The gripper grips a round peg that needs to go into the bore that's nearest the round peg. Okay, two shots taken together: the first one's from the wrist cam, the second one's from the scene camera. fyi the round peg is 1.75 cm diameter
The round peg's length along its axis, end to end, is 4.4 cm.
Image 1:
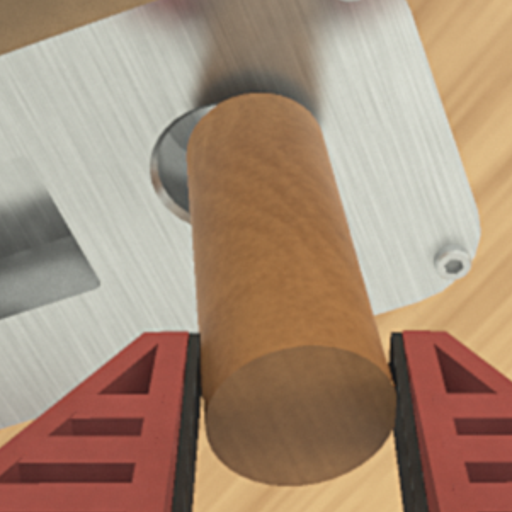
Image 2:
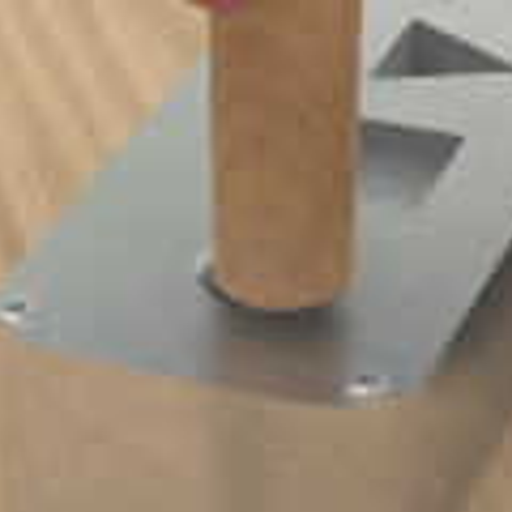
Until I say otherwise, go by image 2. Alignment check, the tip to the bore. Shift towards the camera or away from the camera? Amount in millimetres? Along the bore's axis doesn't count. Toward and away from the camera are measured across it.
6 mm away
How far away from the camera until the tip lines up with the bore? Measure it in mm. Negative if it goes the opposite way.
6
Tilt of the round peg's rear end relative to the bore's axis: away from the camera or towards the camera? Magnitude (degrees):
3° towards
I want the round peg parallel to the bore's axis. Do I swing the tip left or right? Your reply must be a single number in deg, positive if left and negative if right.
3
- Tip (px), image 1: (256, 153)
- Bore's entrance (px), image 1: (227, 169)
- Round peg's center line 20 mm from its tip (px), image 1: (273, 252)
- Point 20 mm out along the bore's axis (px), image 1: (227, 267)
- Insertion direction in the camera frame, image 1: [-0.04, -0.49, 0.87]
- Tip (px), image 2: (282, 271)
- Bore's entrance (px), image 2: (273, 272)
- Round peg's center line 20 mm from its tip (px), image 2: (284, 112)
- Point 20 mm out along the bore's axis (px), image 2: (281, 113)
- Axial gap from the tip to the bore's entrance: 3 mm
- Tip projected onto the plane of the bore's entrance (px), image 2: (281, 294)
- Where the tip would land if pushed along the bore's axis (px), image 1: (255, 140)
